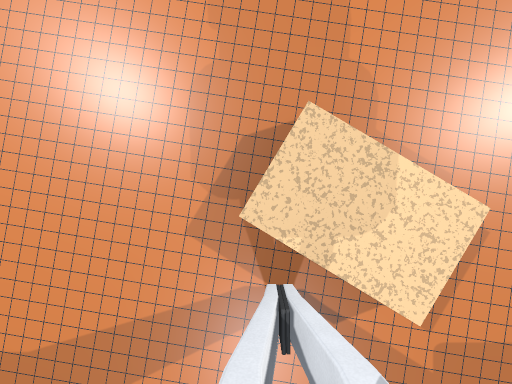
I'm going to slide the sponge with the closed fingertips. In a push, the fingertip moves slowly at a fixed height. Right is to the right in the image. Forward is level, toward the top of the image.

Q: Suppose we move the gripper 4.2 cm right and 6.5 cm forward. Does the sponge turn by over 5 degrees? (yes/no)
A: yes

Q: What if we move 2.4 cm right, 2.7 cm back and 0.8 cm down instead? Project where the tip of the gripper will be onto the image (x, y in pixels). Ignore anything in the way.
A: (321, 343)

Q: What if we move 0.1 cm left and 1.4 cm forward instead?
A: (277, 275)

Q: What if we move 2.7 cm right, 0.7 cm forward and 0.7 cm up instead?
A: (334, 292)
